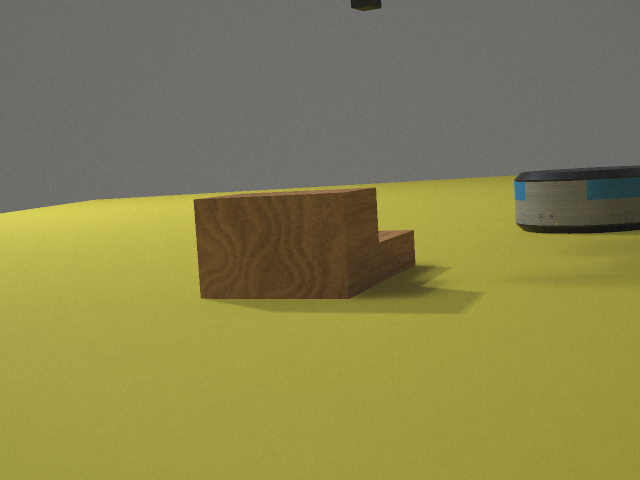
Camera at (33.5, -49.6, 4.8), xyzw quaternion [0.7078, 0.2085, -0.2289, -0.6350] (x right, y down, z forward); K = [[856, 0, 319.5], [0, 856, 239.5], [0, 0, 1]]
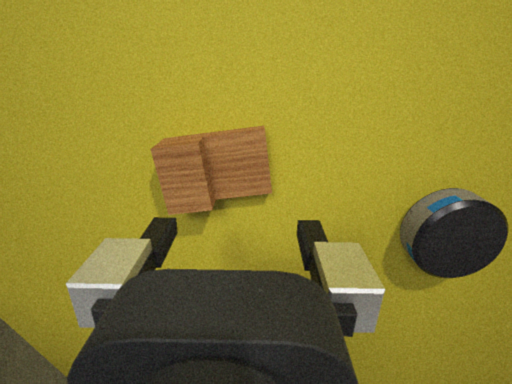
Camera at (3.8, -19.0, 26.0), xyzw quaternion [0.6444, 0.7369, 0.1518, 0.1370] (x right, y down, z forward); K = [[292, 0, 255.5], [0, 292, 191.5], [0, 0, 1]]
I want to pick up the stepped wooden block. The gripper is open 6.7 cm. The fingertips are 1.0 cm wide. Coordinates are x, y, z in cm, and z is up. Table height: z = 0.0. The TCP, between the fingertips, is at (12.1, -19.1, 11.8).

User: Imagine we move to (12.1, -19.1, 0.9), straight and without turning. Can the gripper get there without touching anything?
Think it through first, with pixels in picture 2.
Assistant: Path of the gripper's tip: (237, 226) to (245, 164)
Height above the table: 11.8 cm to 0.9 cm
After 8.2 cm, a finger hits the stepped wooden block at (199, 169).
Answer: No
